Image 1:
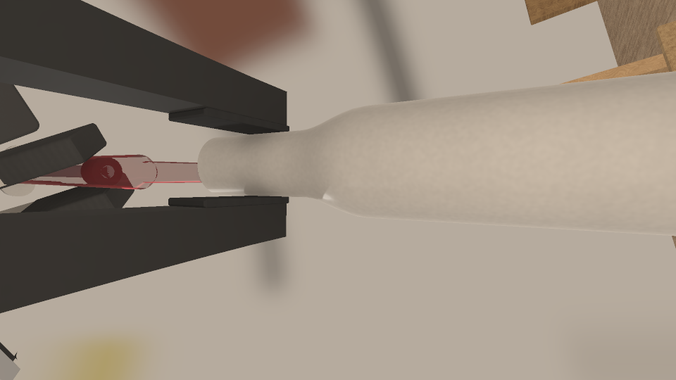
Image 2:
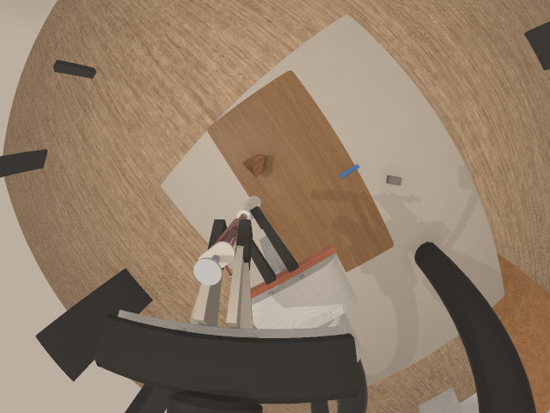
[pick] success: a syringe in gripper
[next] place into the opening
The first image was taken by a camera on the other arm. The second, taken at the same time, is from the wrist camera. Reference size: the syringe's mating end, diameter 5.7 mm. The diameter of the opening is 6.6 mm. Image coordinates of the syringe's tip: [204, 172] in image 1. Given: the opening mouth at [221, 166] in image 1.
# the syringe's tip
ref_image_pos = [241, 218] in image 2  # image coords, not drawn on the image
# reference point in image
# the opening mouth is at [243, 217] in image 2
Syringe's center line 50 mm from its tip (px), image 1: [88, 171]
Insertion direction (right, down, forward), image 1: [0.87, 0.02, -0.50]
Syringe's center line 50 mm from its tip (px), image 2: [232, 232]
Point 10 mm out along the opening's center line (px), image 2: [242, 219]
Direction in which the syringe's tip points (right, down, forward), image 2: [-0.03, -0.12, 0.99]
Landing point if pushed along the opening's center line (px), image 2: [242, 217]
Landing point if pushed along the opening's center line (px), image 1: [222, 172]
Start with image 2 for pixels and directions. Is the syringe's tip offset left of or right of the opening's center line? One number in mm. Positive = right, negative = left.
-1.3
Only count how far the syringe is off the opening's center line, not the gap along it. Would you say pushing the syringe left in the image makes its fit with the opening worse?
Yes
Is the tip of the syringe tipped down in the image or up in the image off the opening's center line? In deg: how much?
0 deg
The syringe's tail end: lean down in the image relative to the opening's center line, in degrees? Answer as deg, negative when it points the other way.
0
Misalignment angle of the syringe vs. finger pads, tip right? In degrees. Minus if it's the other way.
-2
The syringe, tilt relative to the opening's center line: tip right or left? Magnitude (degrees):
Left, 1 deg
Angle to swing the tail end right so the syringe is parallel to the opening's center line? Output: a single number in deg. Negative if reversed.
-1
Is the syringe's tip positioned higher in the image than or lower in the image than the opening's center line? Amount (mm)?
Lower, 0.5 mm
